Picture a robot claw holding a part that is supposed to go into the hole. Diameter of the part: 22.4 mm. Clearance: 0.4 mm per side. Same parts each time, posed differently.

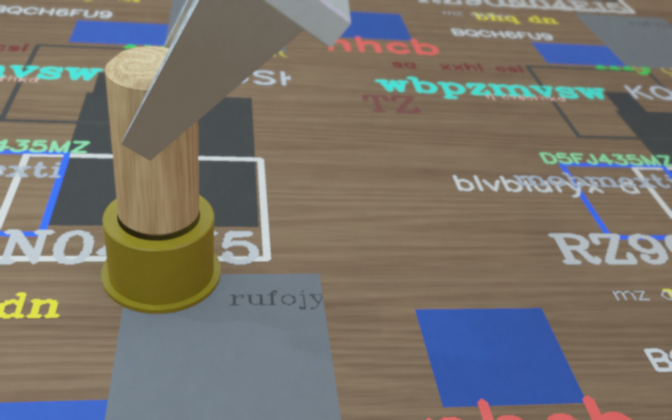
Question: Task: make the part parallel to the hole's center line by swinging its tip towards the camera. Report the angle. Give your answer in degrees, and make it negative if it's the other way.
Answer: 0
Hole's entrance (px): (159, 215)

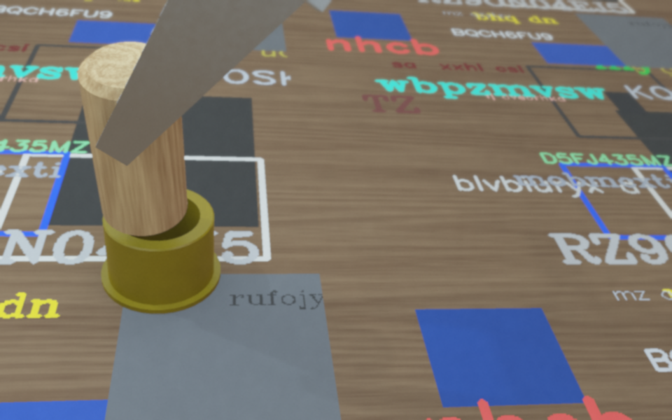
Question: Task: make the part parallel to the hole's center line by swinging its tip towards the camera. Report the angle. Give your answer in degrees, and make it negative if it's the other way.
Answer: 9
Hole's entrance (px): (159, 215)

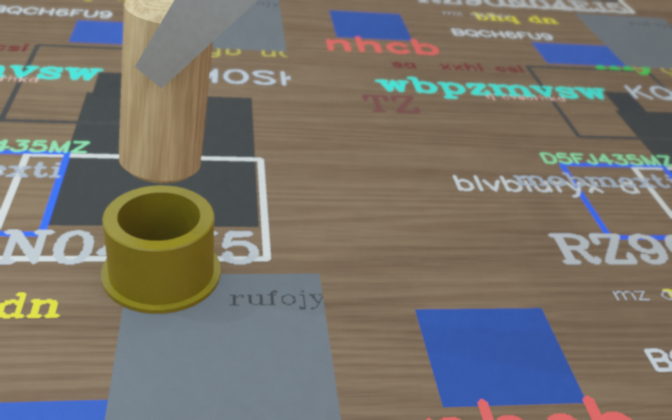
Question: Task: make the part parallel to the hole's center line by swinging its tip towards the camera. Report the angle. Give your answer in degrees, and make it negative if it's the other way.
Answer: -3
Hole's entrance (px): (159, 215)

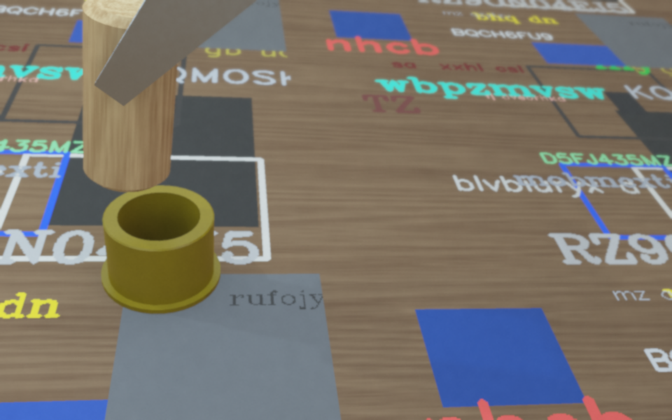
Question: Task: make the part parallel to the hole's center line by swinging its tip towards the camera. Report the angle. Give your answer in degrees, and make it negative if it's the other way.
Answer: -1
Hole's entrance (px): (159, 215)

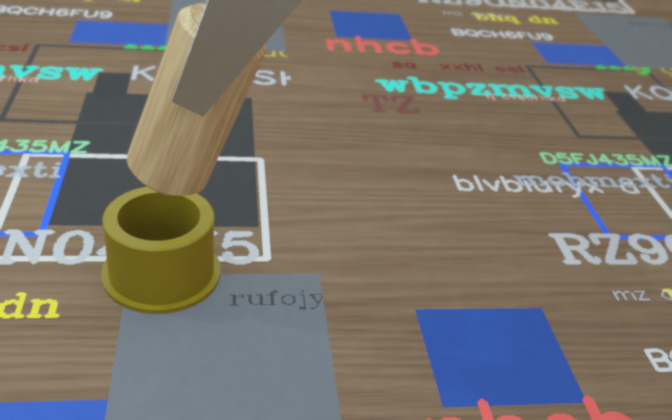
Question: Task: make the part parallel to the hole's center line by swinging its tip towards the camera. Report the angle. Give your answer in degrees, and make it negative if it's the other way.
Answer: 5
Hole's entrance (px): (159, 215)

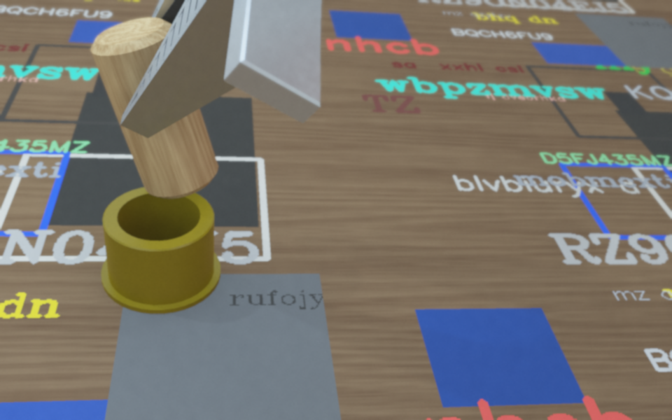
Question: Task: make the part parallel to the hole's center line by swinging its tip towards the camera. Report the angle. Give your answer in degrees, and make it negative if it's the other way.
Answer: -6
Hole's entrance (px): (159, 215)

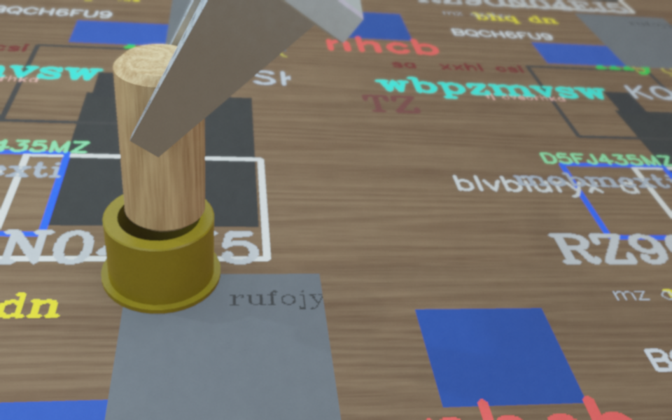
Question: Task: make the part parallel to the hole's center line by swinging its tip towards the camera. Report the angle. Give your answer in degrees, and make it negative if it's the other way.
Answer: 0
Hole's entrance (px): (159, 215)
